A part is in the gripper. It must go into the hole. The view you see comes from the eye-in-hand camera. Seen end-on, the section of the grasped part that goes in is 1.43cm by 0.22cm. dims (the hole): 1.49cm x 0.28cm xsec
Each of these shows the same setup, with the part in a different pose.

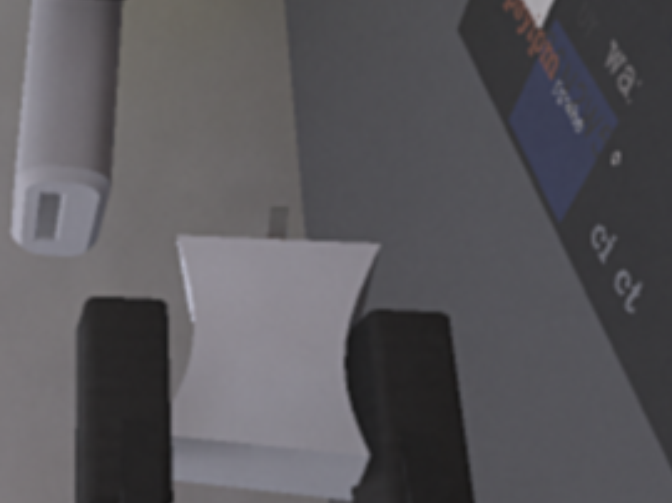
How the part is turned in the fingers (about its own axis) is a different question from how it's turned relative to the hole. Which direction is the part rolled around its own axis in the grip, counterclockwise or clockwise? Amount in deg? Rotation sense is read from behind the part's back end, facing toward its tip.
Counterclockwise, 16 degrees

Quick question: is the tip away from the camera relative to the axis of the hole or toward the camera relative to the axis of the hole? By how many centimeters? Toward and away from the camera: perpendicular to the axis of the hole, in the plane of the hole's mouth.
Toward, 0.3 cm

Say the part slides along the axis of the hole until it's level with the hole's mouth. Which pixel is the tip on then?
(278, 213)

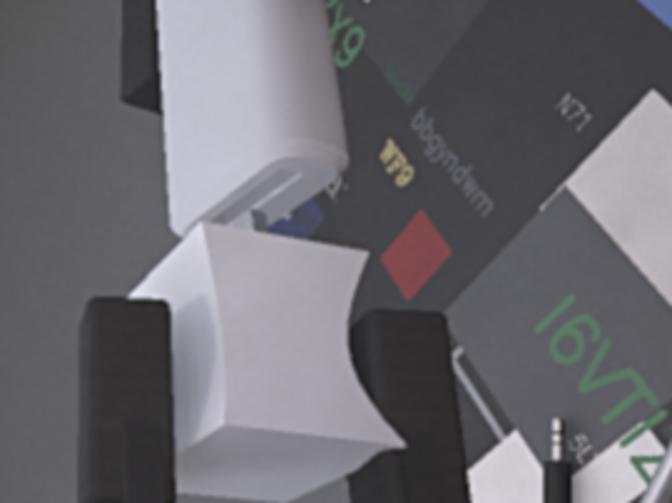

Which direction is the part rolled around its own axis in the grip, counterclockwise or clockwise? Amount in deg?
Clockwise, 16 degrees

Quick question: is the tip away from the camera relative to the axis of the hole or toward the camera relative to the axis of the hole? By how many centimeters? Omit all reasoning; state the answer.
Away, 0.3 cm

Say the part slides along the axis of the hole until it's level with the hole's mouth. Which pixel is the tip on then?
(227, 216)

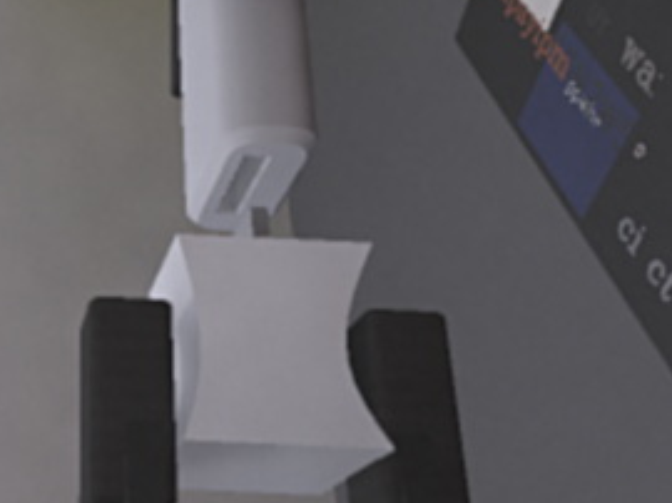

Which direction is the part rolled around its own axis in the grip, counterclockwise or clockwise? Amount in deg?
0 degrees

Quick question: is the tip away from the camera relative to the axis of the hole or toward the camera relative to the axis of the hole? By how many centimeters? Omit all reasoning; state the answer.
0.0 cm

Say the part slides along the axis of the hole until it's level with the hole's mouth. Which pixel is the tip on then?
(241, 186)
